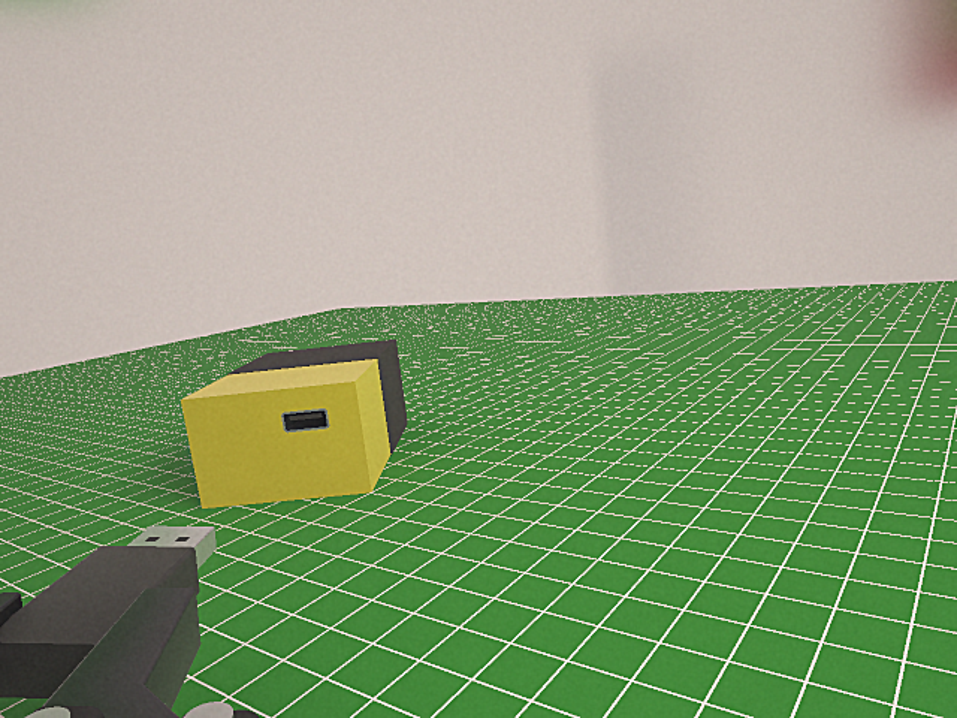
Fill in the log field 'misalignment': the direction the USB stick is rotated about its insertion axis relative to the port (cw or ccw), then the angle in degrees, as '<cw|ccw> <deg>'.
cw 6

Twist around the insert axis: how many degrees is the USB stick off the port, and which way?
6°, clockwise

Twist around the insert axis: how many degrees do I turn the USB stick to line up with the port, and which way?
6°, counterclockwise
